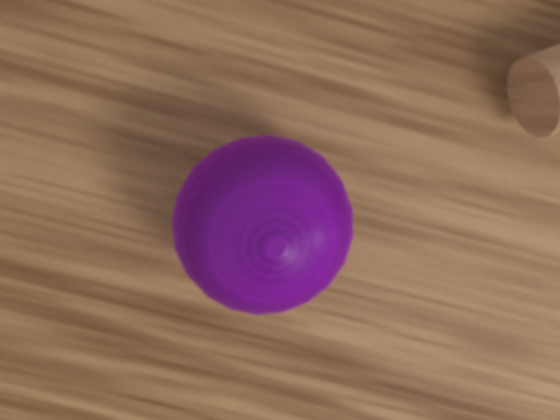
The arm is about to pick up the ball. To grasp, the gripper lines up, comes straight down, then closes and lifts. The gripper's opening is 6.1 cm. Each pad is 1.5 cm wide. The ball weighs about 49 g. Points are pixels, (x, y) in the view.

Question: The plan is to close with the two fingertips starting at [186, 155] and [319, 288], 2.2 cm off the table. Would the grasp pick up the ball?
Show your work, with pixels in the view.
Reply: Way in: clear.
The fingers overlap it by 3.2 cm from their tips.
Width at the pads: 5.3 cm
Once gripped, the pads press on it head-on.
Weight: about 49 g
Center of mass: [260, 225], 0.1 cm horizontally from the middle of where it's gripped
The pads can hold that.
Answer: Yes.
